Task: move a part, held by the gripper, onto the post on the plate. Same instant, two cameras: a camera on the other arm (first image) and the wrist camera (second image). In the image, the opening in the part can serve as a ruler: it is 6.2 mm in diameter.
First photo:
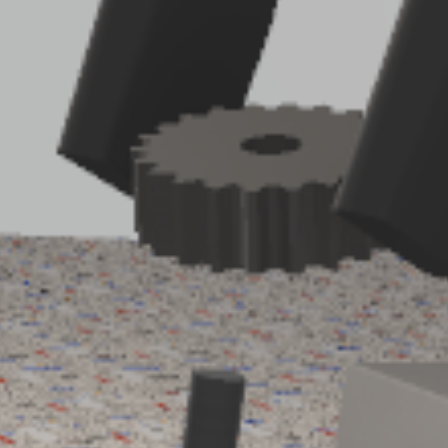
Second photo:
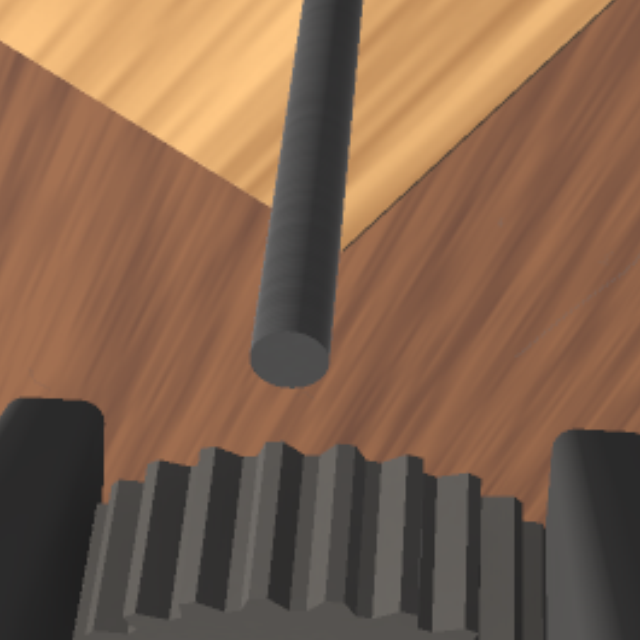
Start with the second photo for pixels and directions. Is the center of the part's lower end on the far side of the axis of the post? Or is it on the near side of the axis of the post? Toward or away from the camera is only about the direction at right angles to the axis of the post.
near side
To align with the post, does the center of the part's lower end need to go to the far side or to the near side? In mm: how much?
far side, 1.4 mm
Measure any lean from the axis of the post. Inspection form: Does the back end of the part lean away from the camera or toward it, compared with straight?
The back end leans 16° away from the camera.
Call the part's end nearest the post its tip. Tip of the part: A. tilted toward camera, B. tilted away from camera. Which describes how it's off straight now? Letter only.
A
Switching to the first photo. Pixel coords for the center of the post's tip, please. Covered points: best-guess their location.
(219, 374)
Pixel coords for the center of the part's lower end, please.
(274, 225)
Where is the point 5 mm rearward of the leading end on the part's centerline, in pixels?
(272, 177)
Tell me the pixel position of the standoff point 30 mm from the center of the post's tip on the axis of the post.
(257, 78)
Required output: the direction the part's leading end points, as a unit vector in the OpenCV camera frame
[0.02, 0.95, 0.32]
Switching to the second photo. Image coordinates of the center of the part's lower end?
(321, 542)
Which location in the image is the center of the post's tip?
(289, 360)
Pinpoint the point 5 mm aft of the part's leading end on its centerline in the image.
(314, 626)
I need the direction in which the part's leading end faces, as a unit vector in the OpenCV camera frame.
[0.05, -0.74, 0.67]
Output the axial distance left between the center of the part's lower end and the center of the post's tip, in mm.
15.7 mm
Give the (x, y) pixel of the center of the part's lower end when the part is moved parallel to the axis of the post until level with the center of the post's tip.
(338, 350)
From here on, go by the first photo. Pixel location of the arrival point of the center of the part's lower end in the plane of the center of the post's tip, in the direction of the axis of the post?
(253, 380)
